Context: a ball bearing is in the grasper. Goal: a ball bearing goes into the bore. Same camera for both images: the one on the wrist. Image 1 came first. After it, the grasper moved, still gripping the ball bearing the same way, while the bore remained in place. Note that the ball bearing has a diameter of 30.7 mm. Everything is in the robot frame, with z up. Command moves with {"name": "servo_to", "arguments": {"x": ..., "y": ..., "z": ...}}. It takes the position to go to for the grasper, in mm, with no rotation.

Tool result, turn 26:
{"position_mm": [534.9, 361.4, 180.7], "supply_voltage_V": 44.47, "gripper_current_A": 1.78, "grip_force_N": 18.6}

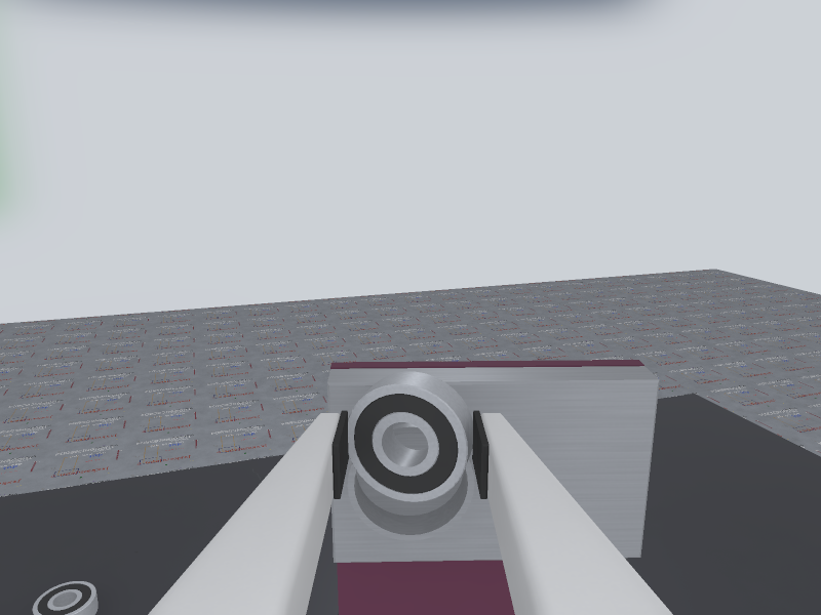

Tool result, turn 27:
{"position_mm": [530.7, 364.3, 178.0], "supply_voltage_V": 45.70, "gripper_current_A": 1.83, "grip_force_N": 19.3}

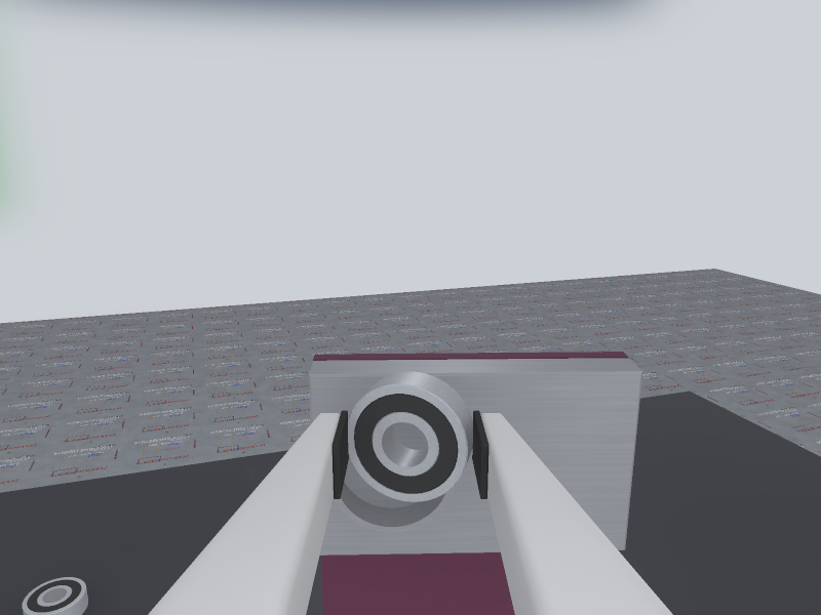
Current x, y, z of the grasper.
[530.7, 364.3, 178.0]
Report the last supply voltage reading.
45.70 V
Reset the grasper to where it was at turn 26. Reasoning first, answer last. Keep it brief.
Now at [530.7, 364.3, 178.0]
Move by [4.2, -2.9, 2.7]
x: 530.7 + 4.2 = 534.9
y: 364.3 - 2.9 = 361.4
z: 178.0 + 2.7 = 180.7
So: {"name": "servo_to", "arguments": {"x": 534.9, "y": 361.4, "z": 180.7}}
